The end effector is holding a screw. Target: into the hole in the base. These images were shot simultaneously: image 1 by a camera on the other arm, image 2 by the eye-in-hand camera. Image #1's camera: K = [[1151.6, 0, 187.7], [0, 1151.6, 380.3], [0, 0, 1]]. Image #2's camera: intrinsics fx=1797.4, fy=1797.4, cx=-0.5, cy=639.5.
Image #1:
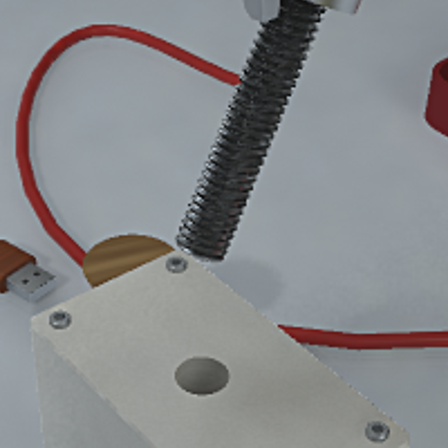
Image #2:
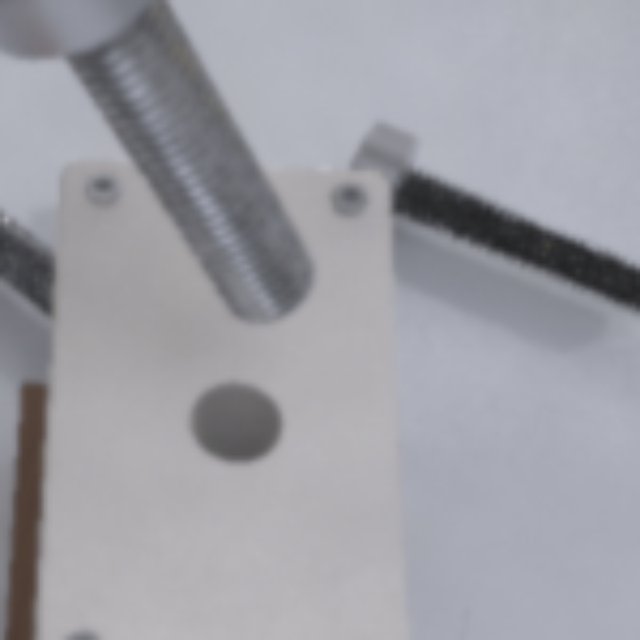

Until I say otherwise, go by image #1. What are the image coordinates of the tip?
(199, 251)
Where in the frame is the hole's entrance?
(202, 375)
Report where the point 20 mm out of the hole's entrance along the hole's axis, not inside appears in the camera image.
(204, 300)
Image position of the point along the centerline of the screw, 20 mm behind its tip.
(239, 151)
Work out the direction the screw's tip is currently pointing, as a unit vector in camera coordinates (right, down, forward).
[-0.35, 0.83, 0.43]
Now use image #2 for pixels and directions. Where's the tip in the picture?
(271, 284)
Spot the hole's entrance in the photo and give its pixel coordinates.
(236, 422)
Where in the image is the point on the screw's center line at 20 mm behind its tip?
(202, 171)
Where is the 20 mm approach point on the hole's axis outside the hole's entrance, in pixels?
(257, 328)
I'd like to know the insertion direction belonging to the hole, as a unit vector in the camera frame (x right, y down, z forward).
[0.01, 0.40, 0.91]
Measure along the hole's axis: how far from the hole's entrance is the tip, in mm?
30.8 mm
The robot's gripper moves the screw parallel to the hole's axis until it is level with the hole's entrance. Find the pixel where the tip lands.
(236, 436)
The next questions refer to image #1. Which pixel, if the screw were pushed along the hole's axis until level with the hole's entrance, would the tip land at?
(196, 370)
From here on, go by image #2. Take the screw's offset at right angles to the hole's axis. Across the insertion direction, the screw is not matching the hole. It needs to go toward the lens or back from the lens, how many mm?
Back from the lens, 1.8 mm.
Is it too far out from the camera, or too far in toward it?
Too far in toward the camera, 1.8 mm.
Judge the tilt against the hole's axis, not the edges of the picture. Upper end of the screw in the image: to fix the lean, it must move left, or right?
right
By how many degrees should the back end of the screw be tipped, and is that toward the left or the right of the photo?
26°, toward the right.
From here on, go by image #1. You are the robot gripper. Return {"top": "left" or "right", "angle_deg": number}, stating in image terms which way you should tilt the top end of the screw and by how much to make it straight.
{"top": "left", "angle_deg": 19}
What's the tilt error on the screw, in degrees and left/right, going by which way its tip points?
19° left
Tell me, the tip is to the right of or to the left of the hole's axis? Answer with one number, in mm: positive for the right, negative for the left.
-1.2
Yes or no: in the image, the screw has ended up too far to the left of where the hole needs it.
Yes
